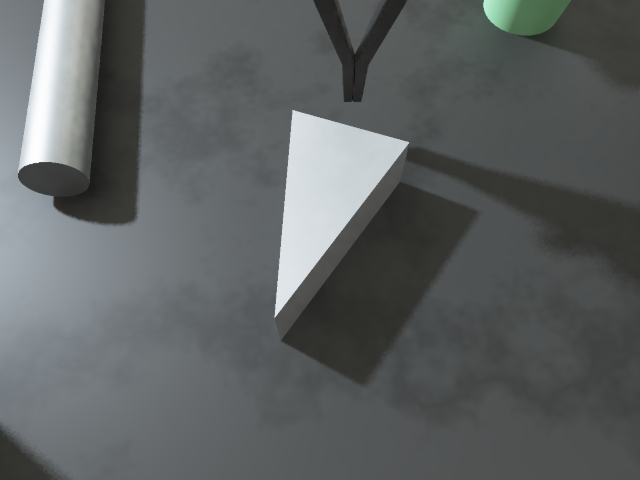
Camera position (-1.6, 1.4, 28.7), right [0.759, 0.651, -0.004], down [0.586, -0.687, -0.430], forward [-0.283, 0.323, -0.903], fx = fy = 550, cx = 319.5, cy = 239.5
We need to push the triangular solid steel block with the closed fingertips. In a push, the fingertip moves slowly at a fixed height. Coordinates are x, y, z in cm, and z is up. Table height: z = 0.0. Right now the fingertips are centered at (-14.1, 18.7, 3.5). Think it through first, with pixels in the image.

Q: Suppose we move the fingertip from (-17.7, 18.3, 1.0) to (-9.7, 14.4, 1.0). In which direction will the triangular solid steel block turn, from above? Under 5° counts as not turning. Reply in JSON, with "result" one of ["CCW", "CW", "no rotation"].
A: Center of mass: (327, 202)
Path: (303, 96) to (362, 208)
Looking along the push, its line passes 1.9 cm left of the center of mass.
Pushing on the left turns it clockwise.
Answer: {"result": "CW"}
